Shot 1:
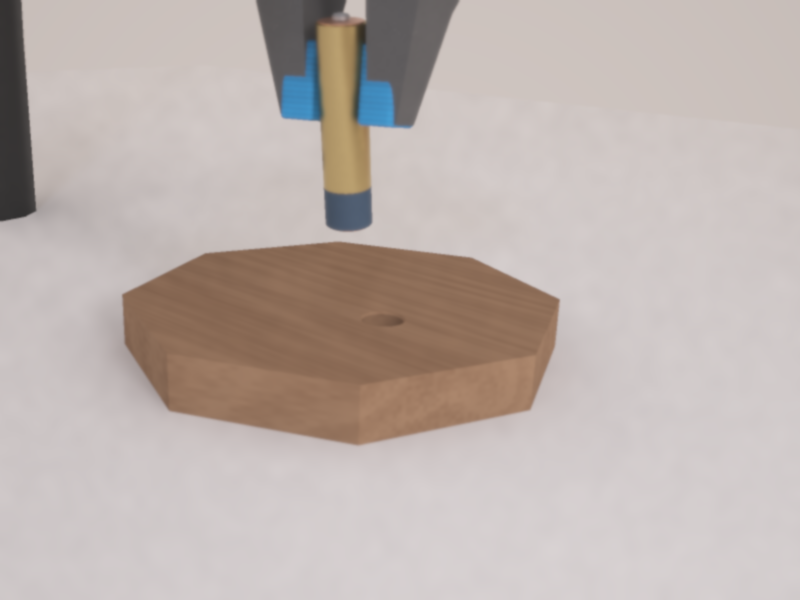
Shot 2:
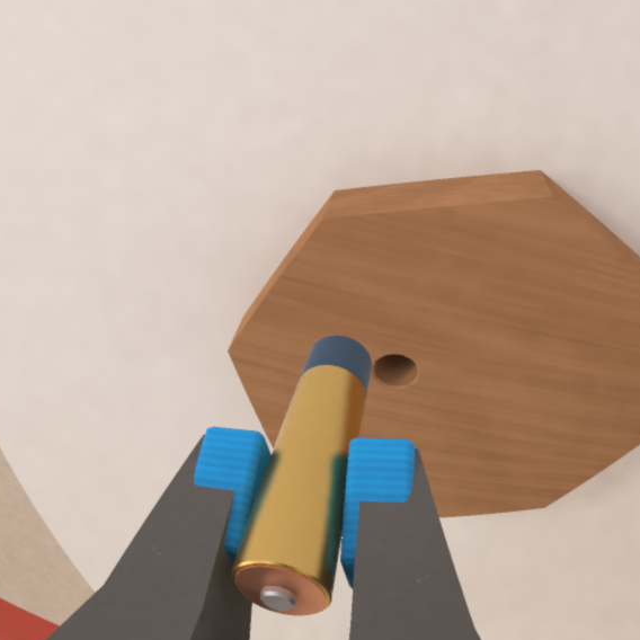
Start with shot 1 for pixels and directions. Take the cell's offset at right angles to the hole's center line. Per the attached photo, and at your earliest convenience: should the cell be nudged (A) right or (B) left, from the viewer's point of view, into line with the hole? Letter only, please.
A
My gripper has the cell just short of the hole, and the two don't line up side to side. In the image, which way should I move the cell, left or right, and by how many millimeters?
Right, 9 mm
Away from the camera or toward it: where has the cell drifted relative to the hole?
Toward it
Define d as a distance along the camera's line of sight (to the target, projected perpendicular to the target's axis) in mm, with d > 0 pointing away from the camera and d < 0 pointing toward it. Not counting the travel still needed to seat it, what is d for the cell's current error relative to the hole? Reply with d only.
-34
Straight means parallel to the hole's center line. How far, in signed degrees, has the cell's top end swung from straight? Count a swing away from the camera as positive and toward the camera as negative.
-8°
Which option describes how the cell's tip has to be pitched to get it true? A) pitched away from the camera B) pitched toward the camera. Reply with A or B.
B
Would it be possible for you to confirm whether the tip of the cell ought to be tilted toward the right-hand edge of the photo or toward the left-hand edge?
It ought to be tilted toward the left-hand edge.
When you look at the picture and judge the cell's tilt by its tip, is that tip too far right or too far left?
The tip is too far right.
